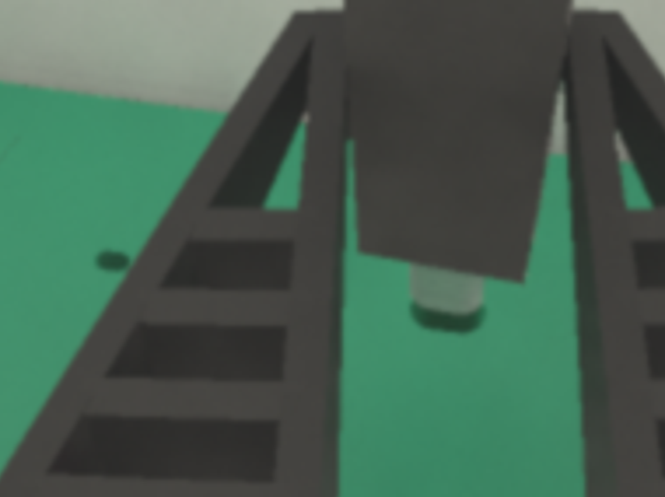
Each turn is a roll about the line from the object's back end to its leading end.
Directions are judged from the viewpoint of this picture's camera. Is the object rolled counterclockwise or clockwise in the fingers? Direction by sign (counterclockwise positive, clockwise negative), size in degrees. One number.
-12
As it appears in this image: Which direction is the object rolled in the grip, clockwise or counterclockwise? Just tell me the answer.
Clockwise
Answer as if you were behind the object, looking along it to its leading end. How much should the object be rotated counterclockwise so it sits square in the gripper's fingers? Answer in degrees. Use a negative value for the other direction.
12
